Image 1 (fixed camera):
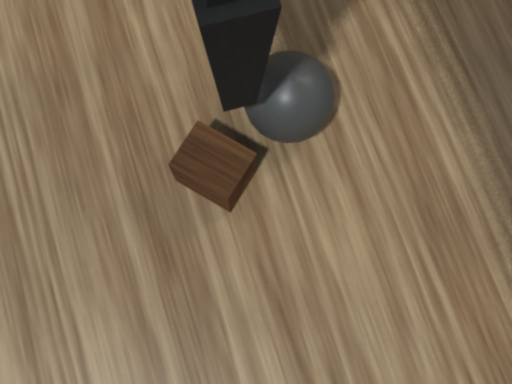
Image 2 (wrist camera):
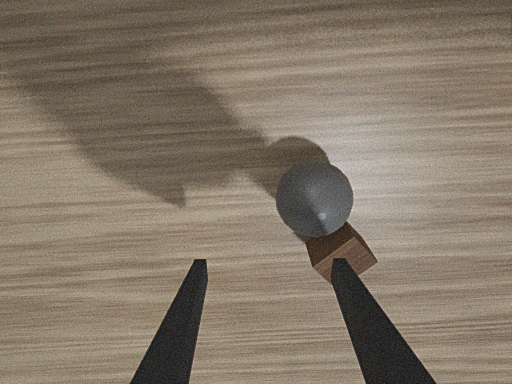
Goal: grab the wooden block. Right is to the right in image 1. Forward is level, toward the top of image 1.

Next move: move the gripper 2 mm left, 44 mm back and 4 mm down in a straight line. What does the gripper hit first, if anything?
Nothing
